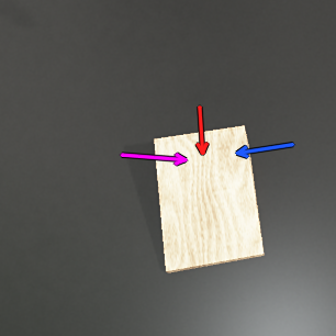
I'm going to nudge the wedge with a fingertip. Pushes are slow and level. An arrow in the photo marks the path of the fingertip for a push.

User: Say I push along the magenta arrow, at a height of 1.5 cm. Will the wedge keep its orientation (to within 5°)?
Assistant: No
